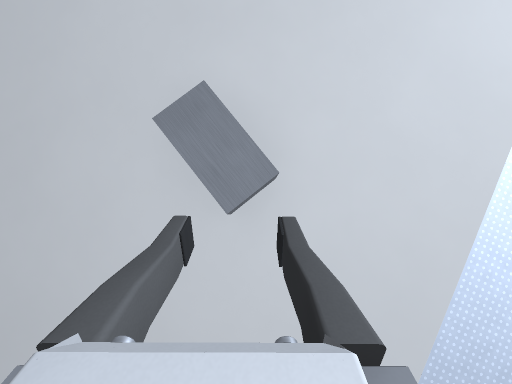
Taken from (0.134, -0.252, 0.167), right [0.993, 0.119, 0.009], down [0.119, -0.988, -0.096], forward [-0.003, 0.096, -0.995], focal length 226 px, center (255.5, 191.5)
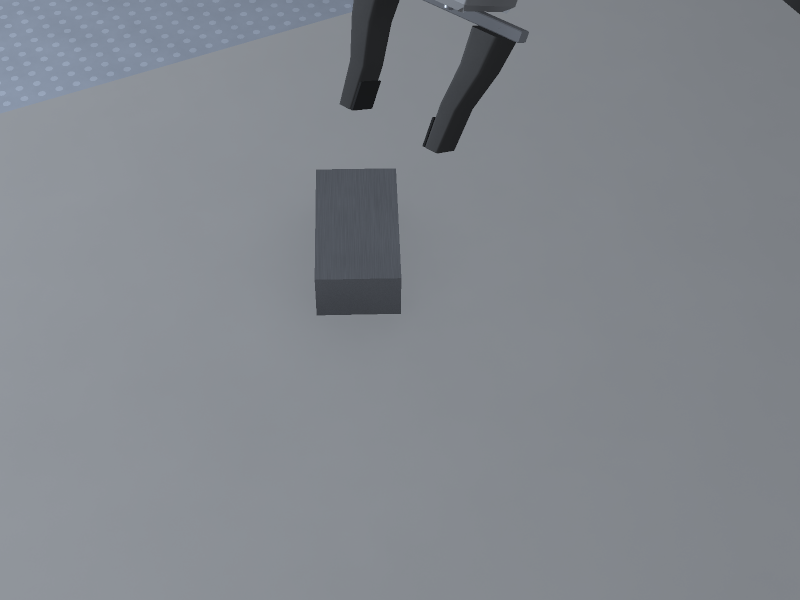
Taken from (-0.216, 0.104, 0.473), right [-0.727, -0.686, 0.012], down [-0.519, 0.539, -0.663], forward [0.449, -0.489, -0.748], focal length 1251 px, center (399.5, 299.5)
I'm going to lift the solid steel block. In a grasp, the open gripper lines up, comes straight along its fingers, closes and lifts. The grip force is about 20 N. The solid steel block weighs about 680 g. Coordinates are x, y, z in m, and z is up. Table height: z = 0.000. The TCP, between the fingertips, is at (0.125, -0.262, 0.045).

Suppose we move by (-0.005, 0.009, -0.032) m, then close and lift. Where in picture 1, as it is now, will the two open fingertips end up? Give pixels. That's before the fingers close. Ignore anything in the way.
(200, 214) and (267, 214)

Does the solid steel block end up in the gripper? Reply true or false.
false

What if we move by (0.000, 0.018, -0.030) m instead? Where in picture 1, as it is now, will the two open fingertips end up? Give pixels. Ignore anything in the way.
(208, 200) and (275, 201)

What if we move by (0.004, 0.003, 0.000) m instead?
(201, 227) and (285, 228)

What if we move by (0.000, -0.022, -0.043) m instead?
(204, 258) and (267, 258)

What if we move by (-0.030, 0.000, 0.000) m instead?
(136, 224) and (220, 225)

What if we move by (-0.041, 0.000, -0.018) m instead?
(135, 221) and (208, 221)
